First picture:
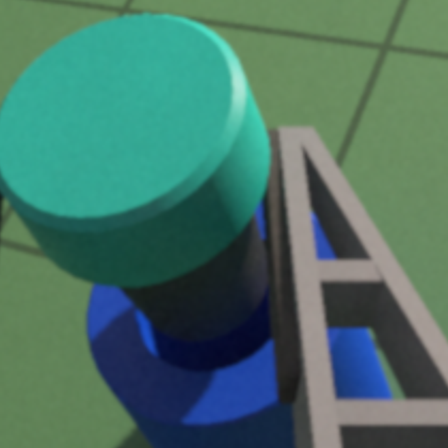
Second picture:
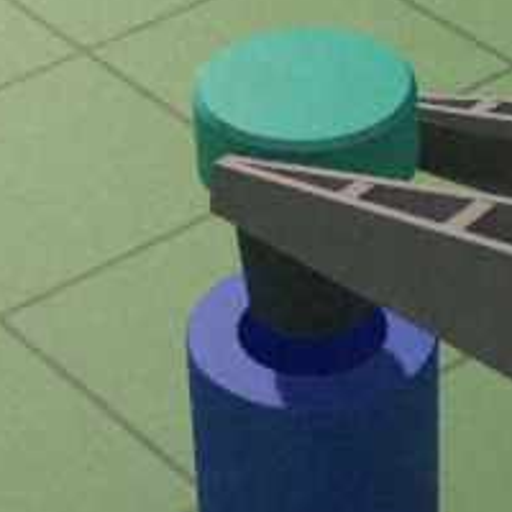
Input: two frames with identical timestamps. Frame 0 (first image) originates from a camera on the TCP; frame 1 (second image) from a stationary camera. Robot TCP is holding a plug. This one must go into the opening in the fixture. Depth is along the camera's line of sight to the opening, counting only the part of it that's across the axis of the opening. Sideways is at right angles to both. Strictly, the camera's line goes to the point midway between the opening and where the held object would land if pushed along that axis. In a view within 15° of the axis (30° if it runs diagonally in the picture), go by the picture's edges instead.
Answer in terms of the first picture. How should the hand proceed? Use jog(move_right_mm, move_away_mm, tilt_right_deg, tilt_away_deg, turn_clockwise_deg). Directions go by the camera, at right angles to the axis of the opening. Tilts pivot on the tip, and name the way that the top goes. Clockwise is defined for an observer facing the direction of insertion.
jog(0.0, 0.1, 0, 0, 0)
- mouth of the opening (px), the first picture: [211, 296]
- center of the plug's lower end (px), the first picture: [202, 278]
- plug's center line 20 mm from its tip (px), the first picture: [151, 184]
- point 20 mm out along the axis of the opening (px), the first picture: [163, 207]
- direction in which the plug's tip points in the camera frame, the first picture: [0.30, 0.66, 0.69]
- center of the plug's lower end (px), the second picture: [312, 300]
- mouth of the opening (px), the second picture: [312, 328]
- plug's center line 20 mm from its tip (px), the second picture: [307, 173]
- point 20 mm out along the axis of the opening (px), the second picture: [308, 203]
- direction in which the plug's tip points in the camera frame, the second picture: [0.00, 0.81, 0.59]
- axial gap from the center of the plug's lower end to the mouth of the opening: 4.6 mm
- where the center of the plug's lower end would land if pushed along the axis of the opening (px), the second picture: [313, 328]
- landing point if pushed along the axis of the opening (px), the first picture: [212, 296]
